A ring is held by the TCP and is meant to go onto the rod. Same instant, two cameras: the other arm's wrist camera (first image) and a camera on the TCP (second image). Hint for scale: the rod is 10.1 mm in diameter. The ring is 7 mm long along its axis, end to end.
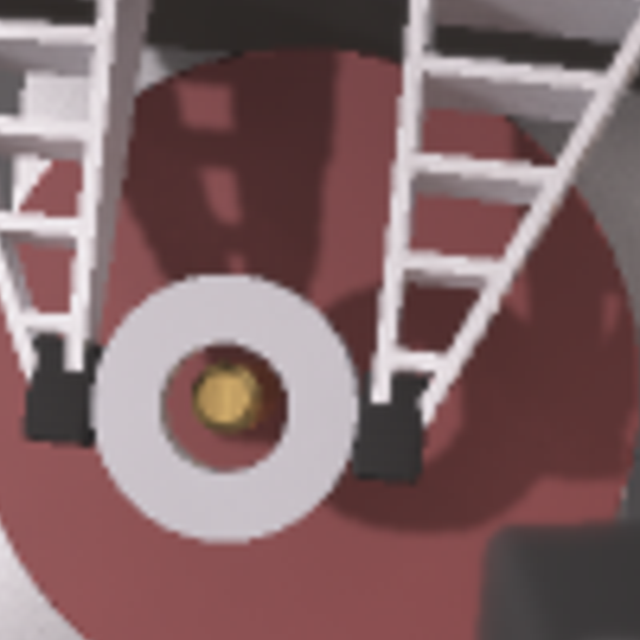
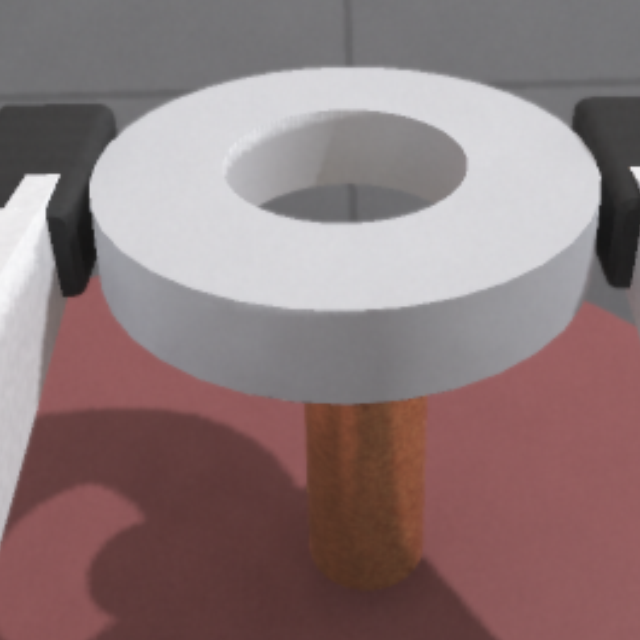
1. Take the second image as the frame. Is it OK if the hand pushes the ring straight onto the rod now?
Yes. It's lined up and straight, so slide it straight on.
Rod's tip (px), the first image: (223, 398)
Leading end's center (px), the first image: (230, 406)
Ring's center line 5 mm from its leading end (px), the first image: (225, 407)
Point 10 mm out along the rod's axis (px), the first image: (213, 400)
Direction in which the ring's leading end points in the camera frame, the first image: [0.18, -0.09, 0.98]
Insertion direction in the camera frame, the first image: [0.18, -0.09, 0.98]
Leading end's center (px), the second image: (346, 240)
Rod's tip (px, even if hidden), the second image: (365, 277)
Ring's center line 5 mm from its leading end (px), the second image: (345, 183)
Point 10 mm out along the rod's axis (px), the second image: (364, 161)
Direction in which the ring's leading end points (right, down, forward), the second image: [0.01, 0.92, 0.40]
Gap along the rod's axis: 2.8 mm
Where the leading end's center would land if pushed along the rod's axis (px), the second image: (346, 271)
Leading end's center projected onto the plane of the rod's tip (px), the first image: (233, 405)
